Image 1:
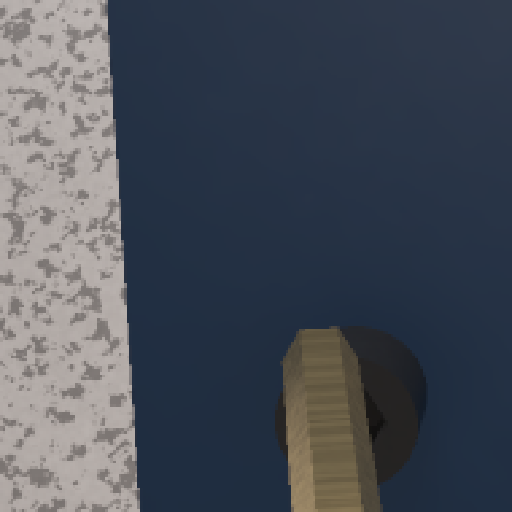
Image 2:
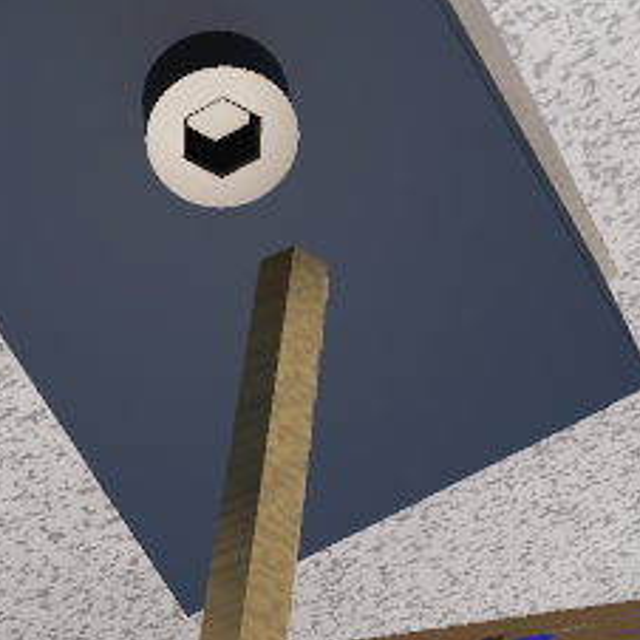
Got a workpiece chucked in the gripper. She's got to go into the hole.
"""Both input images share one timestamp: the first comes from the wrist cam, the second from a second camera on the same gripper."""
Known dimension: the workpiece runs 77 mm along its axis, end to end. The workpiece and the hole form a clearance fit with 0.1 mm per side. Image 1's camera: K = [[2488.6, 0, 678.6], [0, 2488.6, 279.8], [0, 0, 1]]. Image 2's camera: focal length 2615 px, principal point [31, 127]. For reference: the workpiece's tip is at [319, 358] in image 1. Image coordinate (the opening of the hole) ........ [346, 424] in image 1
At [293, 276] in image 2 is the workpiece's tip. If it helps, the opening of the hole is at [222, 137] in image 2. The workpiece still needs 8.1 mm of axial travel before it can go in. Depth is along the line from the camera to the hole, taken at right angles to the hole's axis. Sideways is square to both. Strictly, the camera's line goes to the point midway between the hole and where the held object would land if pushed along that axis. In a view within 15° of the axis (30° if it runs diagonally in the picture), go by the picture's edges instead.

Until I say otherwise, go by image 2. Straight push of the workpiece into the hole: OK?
Not yet. Swing the workpiece's tail end 9.8° to the right and 2.0° toward the viewer, pivoting on its tip. Move the workpiece 0.0028 m to the left and 0.0070 m toward the viewer. Then guide it straight in.
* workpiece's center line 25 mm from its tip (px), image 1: [335, 501]
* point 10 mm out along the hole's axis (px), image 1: [326, 475]
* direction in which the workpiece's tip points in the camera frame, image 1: [-0.17, -0.30, 0.94]
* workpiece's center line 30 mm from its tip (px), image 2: [256, 547]
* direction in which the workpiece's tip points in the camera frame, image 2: [0.16, -0.44, 0.89]
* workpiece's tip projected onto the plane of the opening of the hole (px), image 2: [282, 224]
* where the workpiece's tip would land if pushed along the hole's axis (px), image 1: [336, 321]
